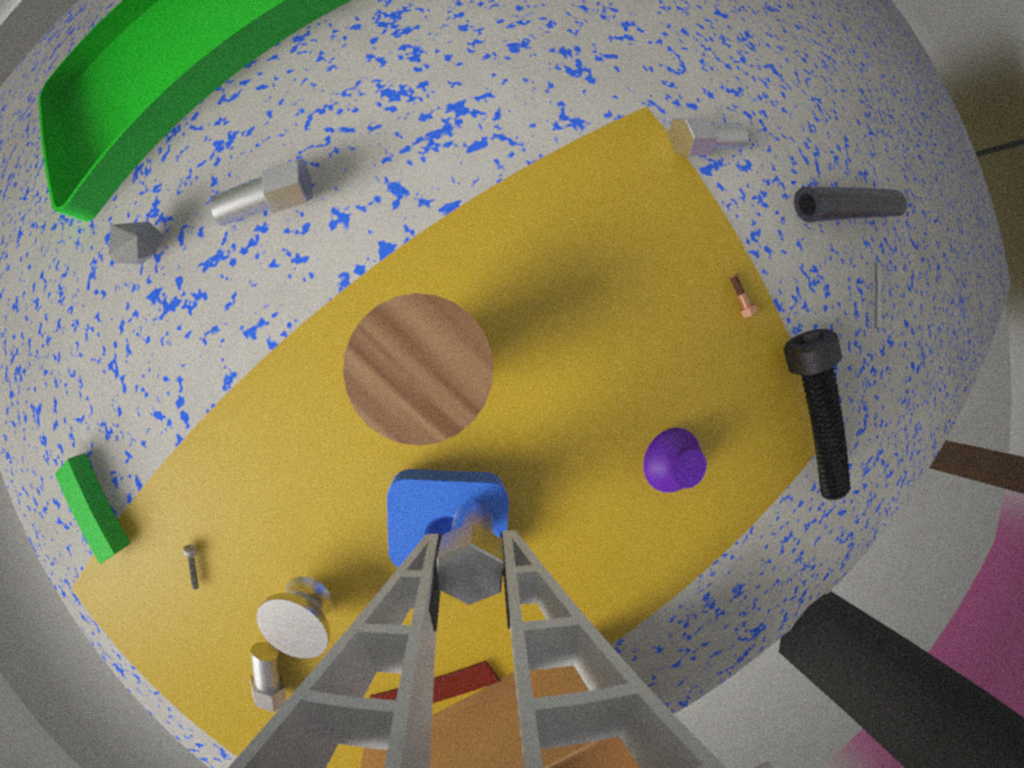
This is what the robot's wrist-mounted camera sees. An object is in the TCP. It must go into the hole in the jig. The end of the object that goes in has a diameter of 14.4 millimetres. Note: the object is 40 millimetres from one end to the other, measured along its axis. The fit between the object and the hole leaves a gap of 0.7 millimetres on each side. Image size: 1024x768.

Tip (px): [473, 518]
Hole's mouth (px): [449, 536]
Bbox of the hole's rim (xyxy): [428, 518, 469, 554]
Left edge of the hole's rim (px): [428, 537]
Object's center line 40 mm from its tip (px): [469, 576]
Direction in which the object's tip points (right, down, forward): [-0.06, -0.08, 0.99]
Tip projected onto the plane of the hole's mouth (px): [473, 516]
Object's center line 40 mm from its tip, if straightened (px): [482, 575]
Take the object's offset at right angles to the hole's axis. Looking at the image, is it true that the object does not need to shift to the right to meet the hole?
Yes
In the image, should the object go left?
Yes
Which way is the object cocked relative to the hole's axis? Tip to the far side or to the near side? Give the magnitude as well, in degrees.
0°
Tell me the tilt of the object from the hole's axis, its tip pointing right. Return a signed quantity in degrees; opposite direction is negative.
+5
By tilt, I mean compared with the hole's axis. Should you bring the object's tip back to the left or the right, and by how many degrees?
The left, 5°
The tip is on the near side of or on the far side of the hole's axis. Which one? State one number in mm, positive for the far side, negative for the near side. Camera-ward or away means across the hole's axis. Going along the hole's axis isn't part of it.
-8.2
